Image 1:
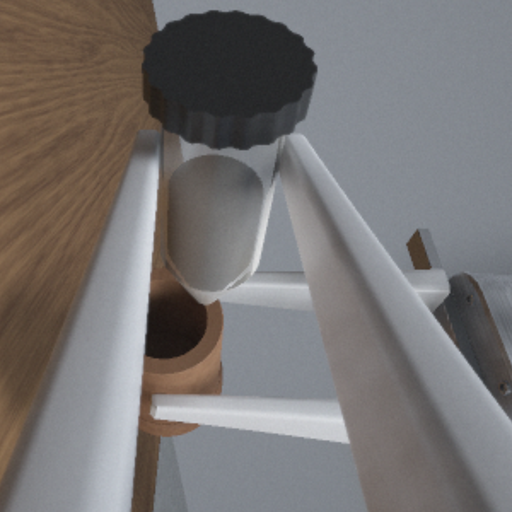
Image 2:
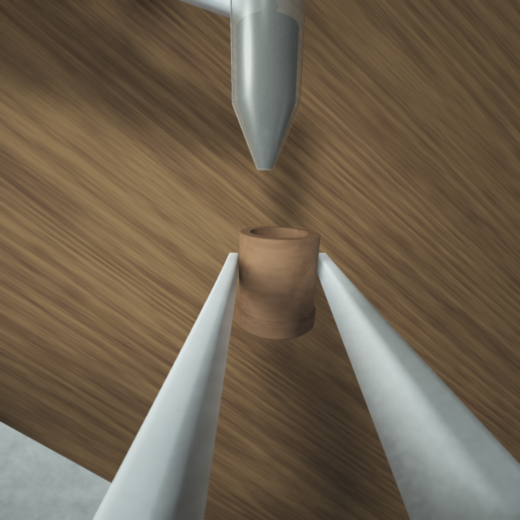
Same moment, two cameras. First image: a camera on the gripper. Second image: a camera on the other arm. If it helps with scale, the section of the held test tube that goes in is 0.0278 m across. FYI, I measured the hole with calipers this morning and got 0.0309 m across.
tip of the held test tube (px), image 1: [205, 294]
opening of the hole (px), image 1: [163, 317]
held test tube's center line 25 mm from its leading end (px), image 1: [209, 247]
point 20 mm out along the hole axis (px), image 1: [162, 286]
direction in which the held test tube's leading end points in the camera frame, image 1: [0.01, 0.70, 0.72]
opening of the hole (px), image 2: [279, 232]
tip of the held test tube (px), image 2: [265, 170]
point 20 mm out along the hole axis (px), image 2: [281, 192]
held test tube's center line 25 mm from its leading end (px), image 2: [266, 105]
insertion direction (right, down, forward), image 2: [-0.03, 0.96, 0.29]
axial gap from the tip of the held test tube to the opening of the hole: 29.4 mm
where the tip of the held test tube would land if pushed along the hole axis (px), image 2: [262, 236]
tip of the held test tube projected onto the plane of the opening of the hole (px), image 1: [203, 340]
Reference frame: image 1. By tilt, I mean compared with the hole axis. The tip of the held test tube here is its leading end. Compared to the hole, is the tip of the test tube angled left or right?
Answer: Left.
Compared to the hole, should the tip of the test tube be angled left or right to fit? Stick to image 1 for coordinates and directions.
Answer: Right.
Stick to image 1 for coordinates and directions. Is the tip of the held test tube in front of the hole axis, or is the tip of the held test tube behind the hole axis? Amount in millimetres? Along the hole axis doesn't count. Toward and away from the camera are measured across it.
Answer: 8.8 mm in front
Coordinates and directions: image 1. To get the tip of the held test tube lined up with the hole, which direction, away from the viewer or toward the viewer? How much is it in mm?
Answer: 8.8 mm away
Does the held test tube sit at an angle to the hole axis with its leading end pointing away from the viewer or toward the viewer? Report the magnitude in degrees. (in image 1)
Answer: 1° away
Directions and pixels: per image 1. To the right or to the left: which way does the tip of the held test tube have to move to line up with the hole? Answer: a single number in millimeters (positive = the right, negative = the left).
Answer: -13.6
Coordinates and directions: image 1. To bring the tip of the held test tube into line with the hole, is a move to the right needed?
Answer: no
